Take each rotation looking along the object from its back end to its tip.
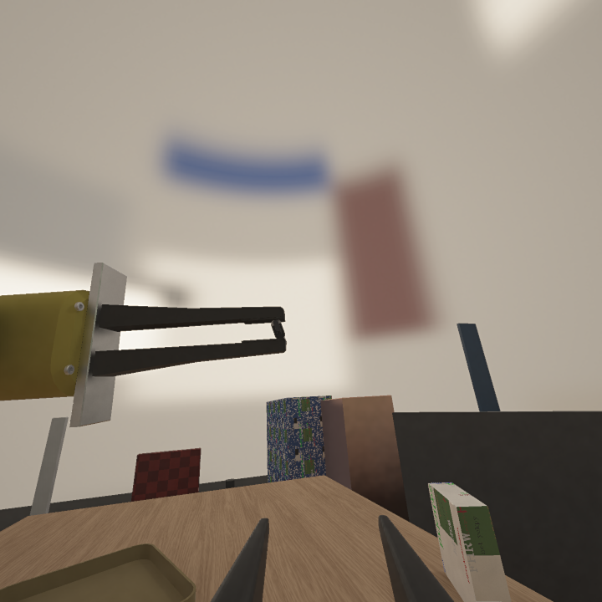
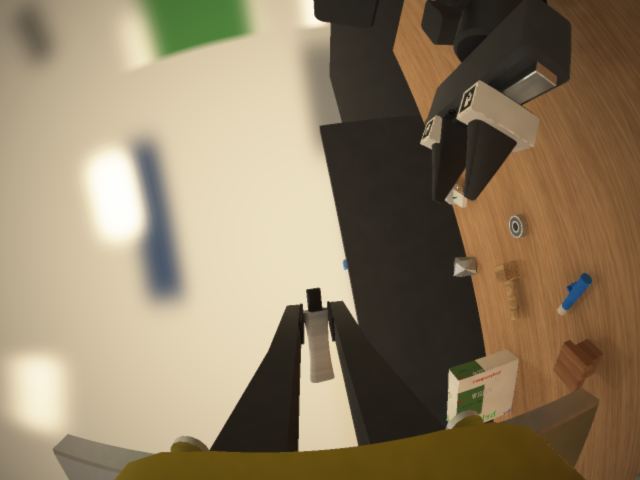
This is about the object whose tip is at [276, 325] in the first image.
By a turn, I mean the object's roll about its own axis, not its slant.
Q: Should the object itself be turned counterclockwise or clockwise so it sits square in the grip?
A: counterclockwise
